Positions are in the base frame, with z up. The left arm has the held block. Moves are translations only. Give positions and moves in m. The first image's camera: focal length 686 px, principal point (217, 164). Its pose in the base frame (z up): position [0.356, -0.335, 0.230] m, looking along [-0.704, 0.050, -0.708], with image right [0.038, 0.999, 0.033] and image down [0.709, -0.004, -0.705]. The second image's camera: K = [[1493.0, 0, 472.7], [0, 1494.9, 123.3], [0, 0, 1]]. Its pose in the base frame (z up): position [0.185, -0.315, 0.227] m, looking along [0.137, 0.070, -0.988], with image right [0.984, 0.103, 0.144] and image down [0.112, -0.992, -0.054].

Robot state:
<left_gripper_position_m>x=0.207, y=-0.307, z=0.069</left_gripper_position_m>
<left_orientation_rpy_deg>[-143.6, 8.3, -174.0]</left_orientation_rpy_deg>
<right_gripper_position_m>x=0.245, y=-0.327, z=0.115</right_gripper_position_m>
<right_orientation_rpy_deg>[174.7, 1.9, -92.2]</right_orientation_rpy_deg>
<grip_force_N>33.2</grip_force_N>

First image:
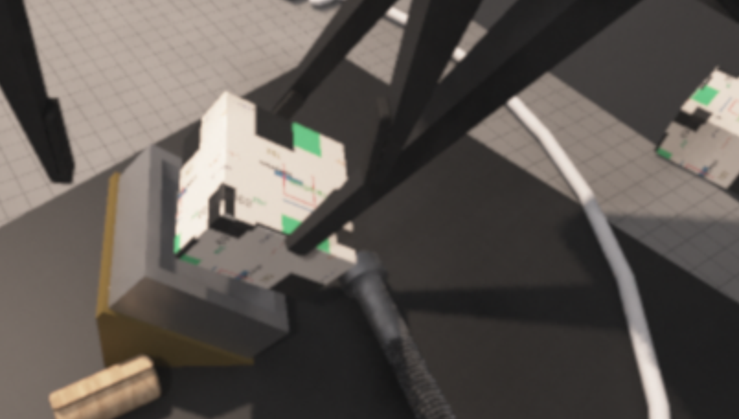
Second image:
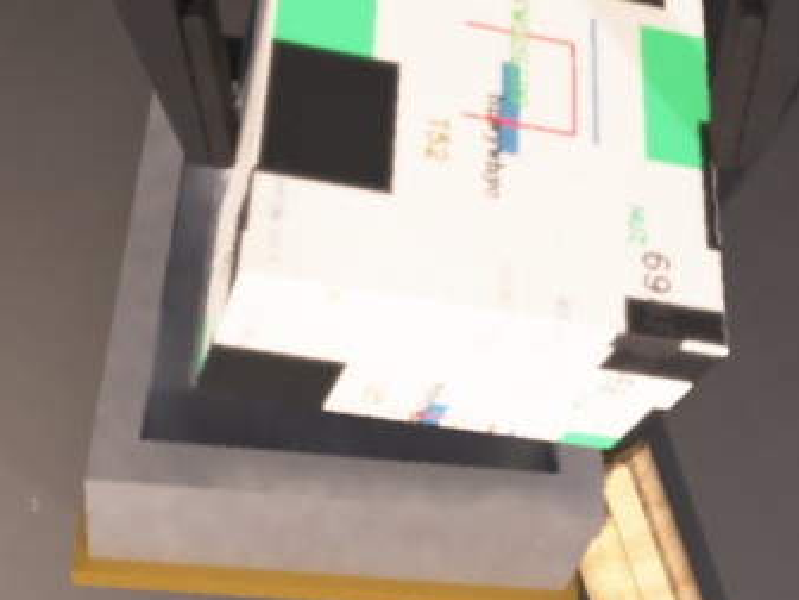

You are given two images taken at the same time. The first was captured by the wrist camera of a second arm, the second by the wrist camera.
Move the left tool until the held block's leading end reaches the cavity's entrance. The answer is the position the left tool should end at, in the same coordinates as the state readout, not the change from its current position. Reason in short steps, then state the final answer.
Now at x=0.207, y=-0.307, z=0.069
Move by x=-0.005, y=-0.007, z=-0.016
x: 0.207 - 0.005 = 0.202
y: -0.307 - 0.007 = -0.314
z: 0.069 - 0.016 = 0.053
=> x=0.202, y=-0.314, z=0.053
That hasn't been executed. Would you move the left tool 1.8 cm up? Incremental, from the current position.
x=0.000, y=0.000, z=0.018
